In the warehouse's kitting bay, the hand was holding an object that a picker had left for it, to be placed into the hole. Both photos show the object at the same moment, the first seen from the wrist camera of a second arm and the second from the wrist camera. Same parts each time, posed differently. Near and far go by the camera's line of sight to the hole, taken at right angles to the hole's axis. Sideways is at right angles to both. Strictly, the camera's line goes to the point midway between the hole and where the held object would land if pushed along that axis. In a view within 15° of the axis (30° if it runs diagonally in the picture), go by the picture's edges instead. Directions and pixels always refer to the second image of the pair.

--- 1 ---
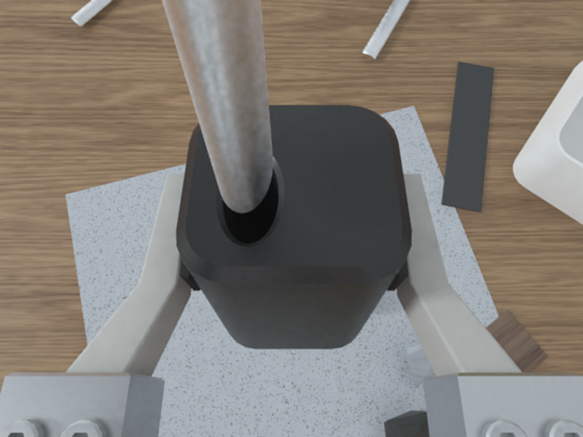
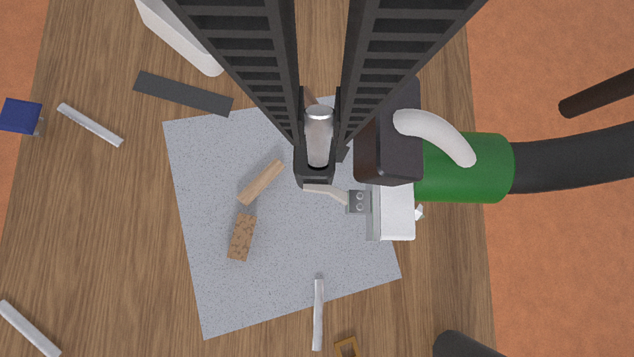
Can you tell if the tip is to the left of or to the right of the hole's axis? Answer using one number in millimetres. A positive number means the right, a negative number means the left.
0.0
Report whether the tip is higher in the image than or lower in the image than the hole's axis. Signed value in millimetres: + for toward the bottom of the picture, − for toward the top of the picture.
0.0
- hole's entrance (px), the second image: [318, 164]
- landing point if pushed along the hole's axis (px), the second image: [318, 164]

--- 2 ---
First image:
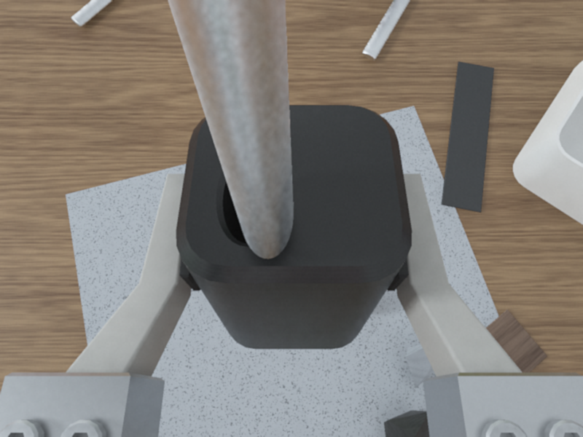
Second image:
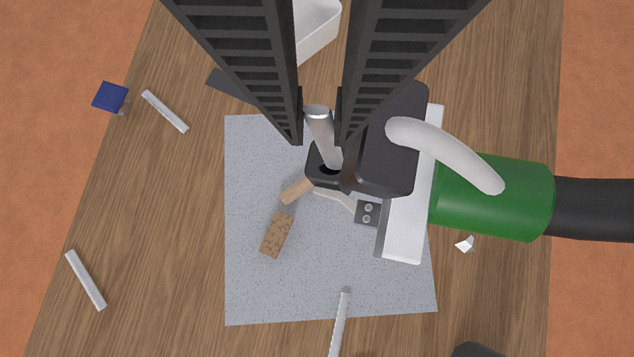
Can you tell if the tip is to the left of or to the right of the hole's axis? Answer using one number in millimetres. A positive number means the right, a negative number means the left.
4.8
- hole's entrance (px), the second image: [329, 168]
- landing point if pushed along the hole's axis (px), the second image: [335, 166]

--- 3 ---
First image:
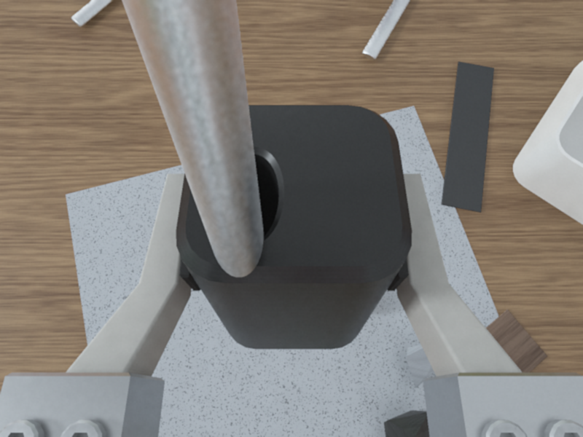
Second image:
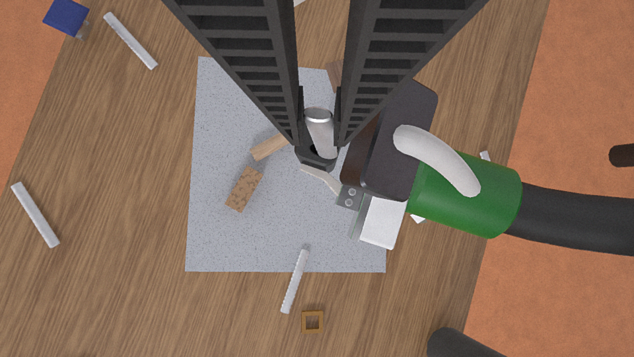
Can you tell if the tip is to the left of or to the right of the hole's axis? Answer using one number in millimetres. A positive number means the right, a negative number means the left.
5.6
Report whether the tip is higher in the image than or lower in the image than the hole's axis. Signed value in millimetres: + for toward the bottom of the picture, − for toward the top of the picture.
3.4
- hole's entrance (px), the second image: [319, 149]
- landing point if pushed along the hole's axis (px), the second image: [327, 154]

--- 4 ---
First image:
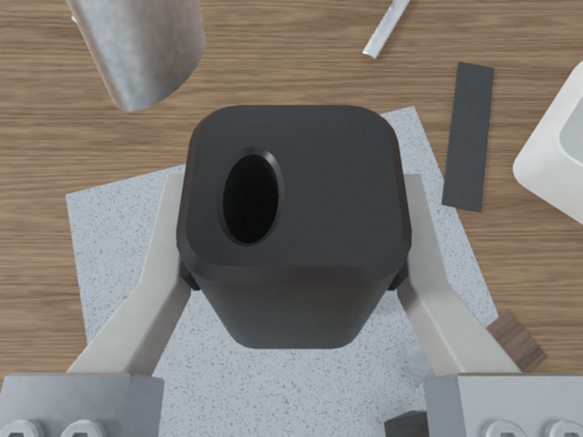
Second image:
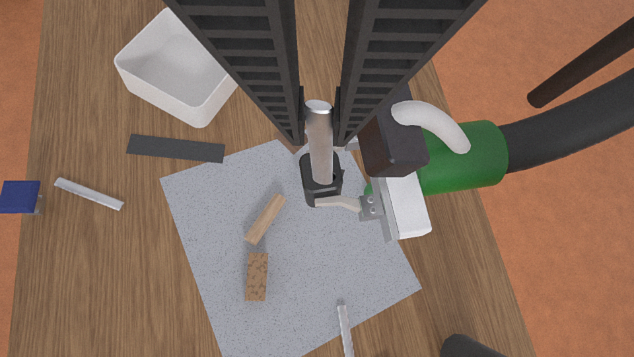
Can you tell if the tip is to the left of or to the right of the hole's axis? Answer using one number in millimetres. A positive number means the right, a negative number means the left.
-2.2
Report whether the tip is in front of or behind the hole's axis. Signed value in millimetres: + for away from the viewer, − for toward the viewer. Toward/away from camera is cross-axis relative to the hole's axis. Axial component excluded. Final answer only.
-8.2
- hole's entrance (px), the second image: [325, 177]
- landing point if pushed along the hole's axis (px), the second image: [322, 187]

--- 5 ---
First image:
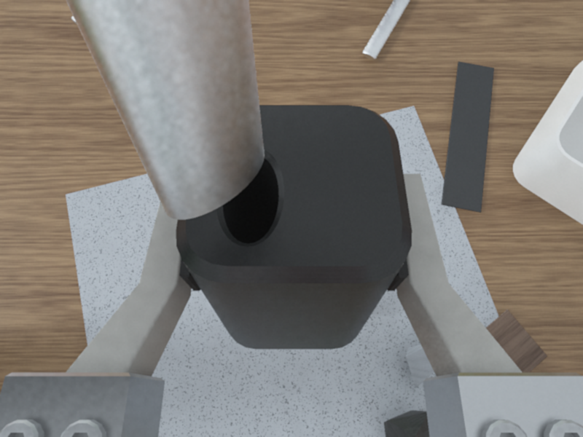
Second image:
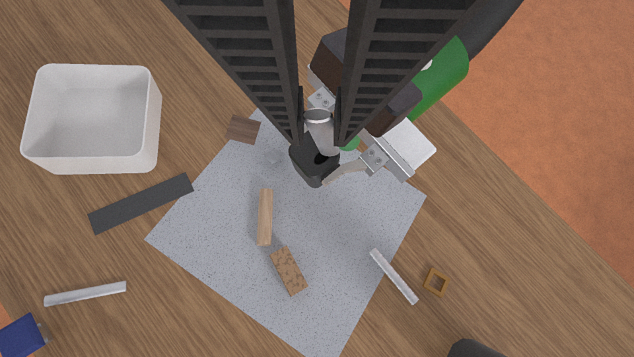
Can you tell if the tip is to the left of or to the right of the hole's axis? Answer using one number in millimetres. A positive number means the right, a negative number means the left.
5.2
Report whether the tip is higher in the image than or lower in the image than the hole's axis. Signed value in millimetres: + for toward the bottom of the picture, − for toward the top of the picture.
-1.0
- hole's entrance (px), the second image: [322, 156]
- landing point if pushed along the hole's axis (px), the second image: [329, 154]

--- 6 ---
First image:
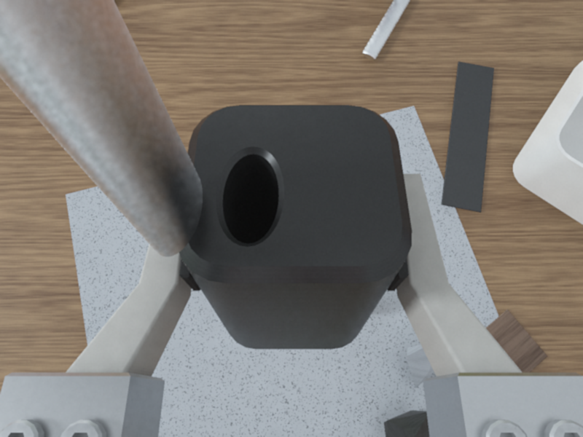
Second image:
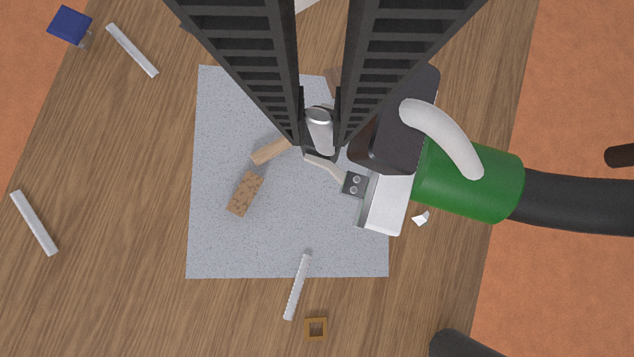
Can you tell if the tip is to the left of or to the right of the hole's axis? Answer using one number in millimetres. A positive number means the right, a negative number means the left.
1.1
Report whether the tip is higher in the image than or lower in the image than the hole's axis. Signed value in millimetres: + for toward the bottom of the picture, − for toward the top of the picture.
10.0
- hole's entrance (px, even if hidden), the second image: [323, 137]
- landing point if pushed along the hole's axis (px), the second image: [325, 151]
